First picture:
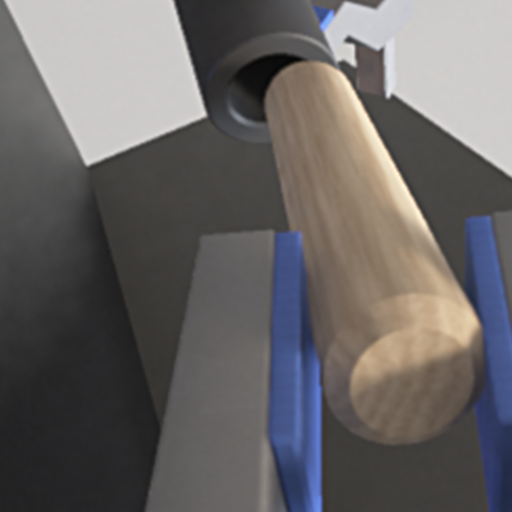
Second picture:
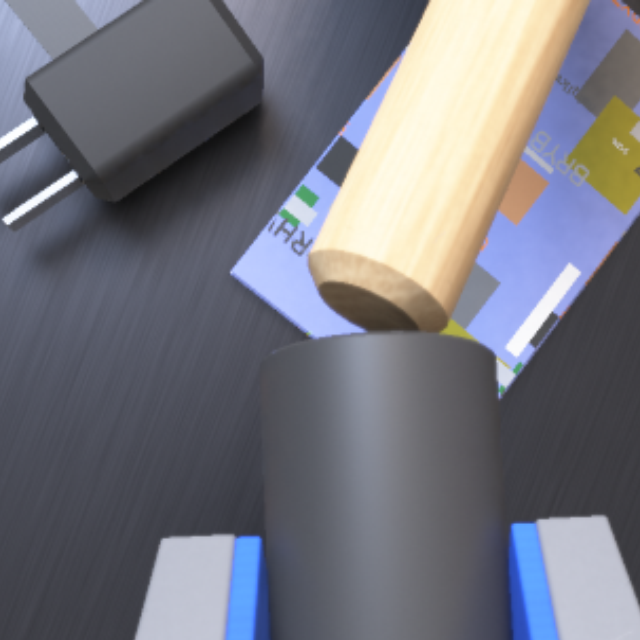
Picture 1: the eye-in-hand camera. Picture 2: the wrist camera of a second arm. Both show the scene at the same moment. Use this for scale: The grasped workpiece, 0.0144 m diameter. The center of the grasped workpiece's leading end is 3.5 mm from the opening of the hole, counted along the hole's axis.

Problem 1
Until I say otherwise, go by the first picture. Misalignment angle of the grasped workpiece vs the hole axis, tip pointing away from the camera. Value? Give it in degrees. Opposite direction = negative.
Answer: +27
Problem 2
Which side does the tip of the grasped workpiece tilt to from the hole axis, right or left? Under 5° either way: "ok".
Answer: ok
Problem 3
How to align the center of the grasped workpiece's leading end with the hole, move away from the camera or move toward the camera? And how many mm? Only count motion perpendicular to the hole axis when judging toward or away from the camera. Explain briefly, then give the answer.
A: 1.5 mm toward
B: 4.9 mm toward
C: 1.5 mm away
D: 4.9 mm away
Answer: The first picture: tip at [309, 101], hole at [273, 91]
The second picture: tip at [368, 312], hole at [378, 361]
Let g be the gap along the axis, d the offset away from the first picture's camera, and s the offset to the right in the first picture
s ≈ 4.8 mm
In the first picture it looks 3.4 mm out along the axis: 0.66 g + 0.75 d - 0.02 s = 3.4
In the second picture it looks 4.6 mm out along the axis: 0.97 g + 0.04 d + 0.23 s = 4.6
Solving: g = 3.5 mm, d = 1.5 mm
=> A
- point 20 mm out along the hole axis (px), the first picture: [304, 174]
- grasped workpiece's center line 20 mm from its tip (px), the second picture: [450, 133]
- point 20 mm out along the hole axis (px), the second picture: [369, 163]
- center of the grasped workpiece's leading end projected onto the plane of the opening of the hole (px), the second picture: [370, 349]
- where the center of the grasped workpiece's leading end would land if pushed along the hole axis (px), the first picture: [303, 88]
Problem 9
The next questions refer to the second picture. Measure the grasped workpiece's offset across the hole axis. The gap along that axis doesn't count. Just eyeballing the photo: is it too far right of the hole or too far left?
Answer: It's too far left.
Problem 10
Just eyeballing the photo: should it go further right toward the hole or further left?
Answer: It should go further right.
